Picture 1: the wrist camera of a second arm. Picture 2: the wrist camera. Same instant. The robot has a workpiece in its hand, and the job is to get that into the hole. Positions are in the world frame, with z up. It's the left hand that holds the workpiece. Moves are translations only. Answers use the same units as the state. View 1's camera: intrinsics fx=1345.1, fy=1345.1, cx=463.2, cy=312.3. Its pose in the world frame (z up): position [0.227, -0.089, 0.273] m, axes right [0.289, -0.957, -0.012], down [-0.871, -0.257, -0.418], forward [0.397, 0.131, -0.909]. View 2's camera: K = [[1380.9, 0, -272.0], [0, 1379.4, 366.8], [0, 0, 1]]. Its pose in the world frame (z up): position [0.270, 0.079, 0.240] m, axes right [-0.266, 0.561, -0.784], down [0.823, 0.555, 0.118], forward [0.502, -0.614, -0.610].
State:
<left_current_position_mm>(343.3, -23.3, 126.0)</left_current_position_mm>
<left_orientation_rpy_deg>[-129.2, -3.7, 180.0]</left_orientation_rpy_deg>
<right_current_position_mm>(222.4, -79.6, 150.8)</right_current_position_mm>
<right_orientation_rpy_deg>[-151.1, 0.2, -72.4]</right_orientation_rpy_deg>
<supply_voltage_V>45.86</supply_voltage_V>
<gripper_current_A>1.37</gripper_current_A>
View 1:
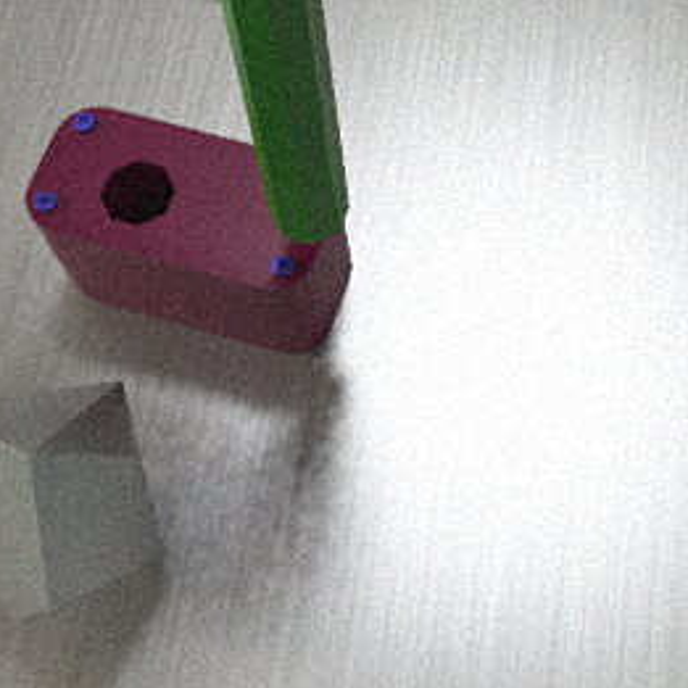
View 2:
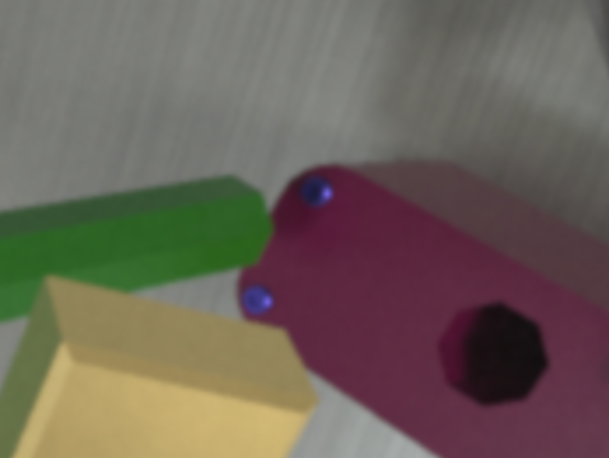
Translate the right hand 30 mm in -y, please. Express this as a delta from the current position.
(0.0, -30.0, 0.0)
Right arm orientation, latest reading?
[-151.1, 0.2, -72.4]
